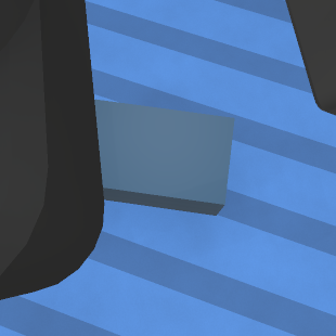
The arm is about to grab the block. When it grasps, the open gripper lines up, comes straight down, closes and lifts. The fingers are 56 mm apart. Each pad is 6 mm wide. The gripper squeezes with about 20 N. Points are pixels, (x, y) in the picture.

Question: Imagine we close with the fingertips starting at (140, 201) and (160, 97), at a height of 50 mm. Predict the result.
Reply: The fingers miss it, and close on air.
